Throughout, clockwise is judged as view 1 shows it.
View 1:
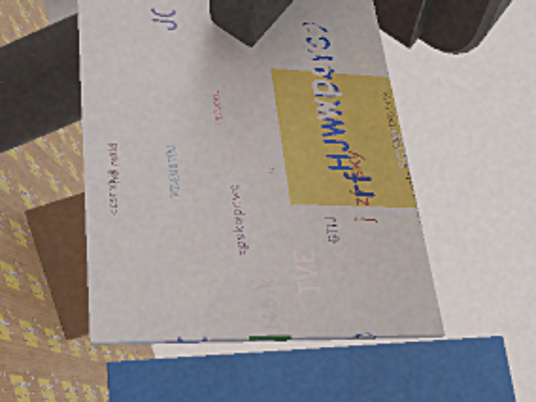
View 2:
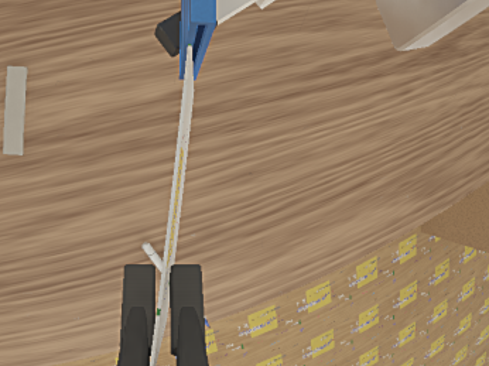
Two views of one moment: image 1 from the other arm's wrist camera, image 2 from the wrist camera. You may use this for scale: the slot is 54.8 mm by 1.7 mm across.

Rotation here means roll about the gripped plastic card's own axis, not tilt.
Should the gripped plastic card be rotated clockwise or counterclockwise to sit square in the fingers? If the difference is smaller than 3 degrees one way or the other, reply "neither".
counterclockwise
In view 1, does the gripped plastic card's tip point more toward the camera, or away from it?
toward
